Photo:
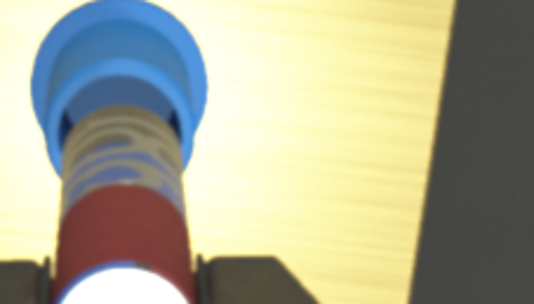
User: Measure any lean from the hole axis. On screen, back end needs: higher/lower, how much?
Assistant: Higher, 2°
